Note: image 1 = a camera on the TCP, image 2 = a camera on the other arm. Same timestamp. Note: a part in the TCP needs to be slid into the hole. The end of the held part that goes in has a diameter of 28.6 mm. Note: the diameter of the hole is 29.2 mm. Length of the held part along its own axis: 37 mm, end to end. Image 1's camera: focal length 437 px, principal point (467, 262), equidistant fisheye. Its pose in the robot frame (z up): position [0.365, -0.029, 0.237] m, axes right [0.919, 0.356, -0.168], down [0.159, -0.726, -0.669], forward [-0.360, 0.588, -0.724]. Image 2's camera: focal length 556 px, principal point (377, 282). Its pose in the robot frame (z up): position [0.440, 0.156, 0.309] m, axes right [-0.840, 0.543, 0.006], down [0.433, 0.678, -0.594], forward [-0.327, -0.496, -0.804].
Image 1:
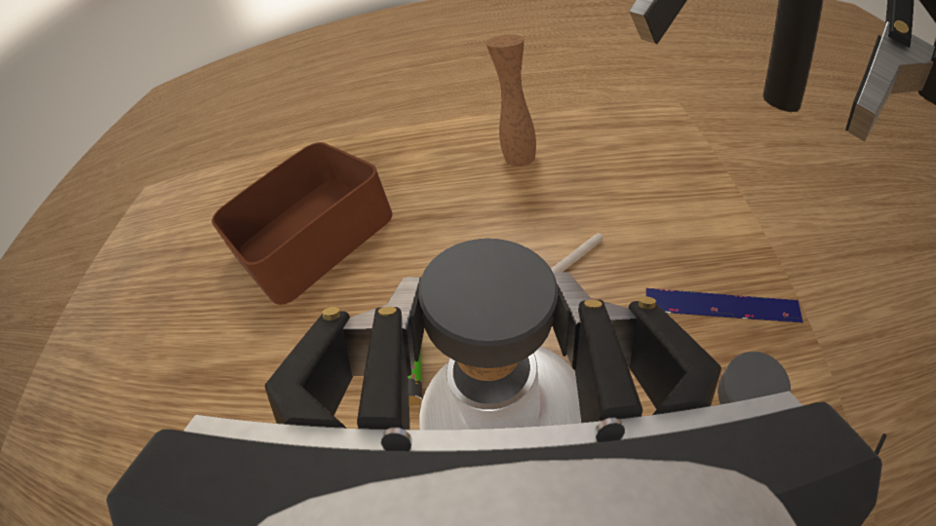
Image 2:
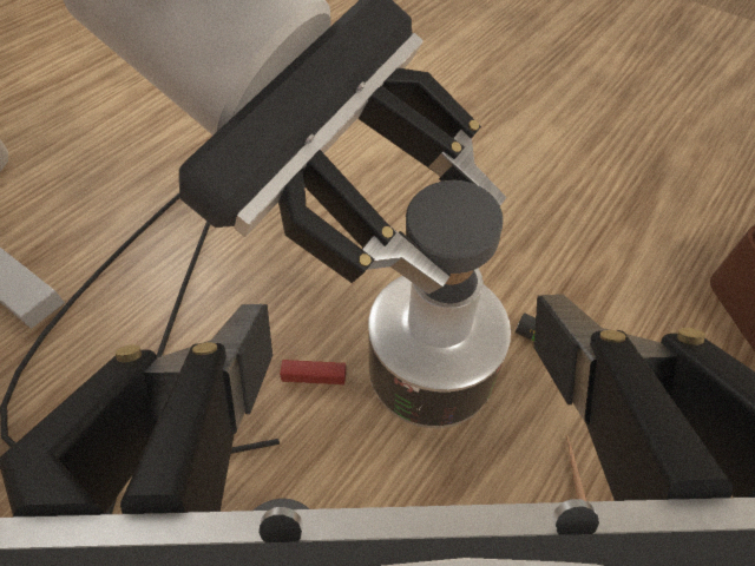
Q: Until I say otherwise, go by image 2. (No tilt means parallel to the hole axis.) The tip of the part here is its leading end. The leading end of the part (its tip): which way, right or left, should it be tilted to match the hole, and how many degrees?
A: Left, 2.7°
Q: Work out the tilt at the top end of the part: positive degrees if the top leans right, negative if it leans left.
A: -2.7°
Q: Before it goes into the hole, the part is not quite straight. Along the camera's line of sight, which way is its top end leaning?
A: Toward the camera
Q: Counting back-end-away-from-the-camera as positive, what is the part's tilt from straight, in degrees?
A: -7.4 degrees
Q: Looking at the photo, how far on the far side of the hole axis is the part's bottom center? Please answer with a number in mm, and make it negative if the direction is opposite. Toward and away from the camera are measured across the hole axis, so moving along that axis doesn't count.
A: -0.2
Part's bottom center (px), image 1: (487, 352)
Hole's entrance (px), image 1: (491, 368)
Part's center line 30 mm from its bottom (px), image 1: (488, 300)
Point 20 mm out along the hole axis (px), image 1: (483, 340)
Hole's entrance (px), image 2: (447, 278)
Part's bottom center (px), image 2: (449, 263)
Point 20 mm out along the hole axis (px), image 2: (452, 252)
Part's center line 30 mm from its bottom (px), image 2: (453, 226)
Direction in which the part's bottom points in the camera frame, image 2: [0.07, 0.50, 0.87]
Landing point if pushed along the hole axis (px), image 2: (447, 278)
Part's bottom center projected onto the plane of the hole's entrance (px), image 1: (491, 368)
